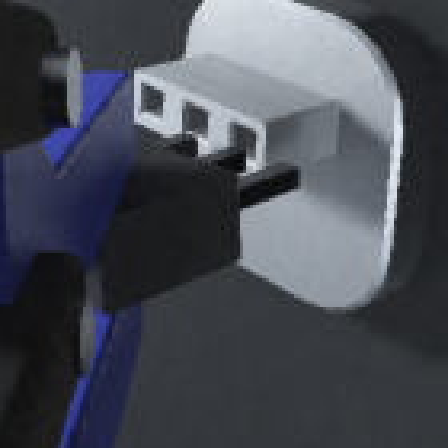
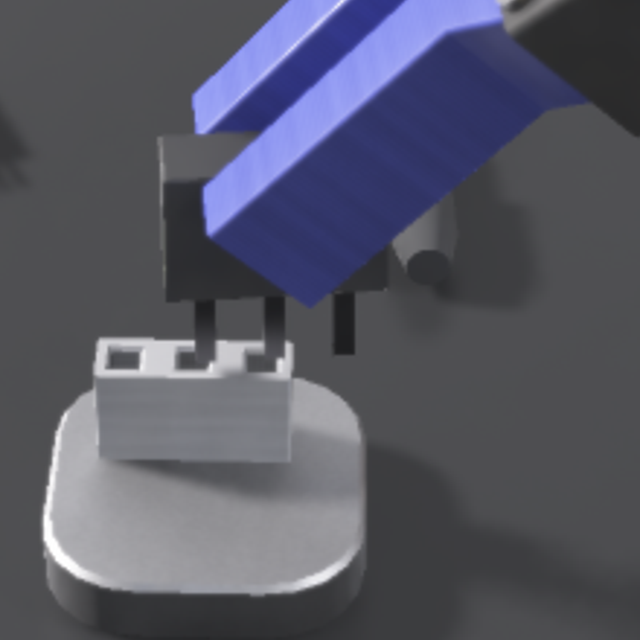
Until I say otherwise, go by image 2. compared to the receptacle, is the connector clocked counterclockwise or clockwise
counterclockwise
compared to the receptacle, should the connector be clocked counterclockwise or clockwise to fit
clockwise
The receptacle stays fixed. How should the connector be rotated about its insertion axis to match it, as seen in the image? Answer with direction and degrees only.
clockwise 6 degrees
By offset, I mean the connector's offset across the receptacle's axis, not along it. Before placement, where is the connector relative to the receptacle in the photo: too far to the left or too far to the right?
It's too far to the right.
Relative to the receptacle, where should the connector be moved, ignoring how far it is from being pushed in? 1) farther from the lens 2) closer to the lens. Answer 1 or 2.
1
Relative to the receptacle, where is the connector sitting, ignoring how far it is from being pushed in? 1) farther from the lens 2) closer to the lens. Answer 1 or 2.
2
